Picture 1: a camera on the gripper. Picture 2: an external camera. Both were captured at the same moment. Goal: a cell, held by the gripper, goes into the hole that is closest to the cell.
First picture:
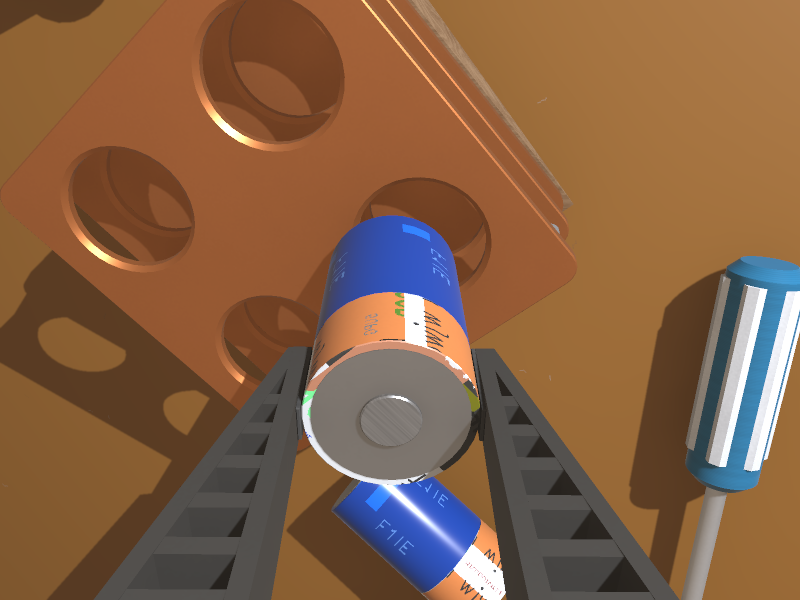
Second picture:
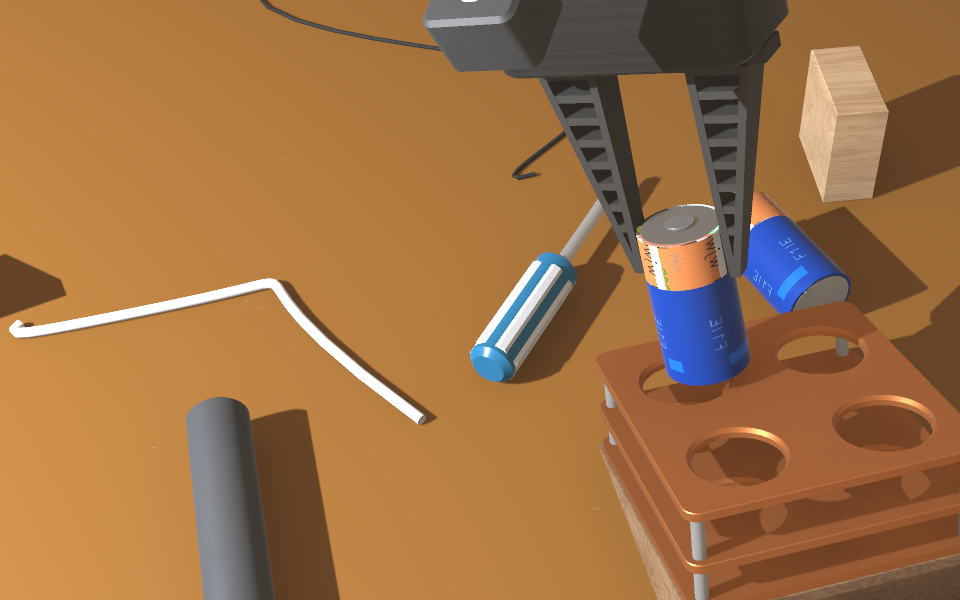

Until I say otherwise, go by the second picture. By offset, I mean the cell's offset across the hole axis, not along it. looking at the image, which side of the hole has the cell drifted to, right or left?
right

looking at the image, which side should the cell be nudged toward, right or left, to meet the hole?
left

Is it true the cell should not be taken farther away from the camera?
Yes

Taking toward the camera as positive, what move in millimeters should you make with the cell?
3.5 mm

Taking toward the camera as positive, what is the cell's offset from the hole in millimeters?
-3.5 mm

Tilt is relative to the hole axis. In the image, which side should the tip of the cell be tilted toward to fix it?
Left
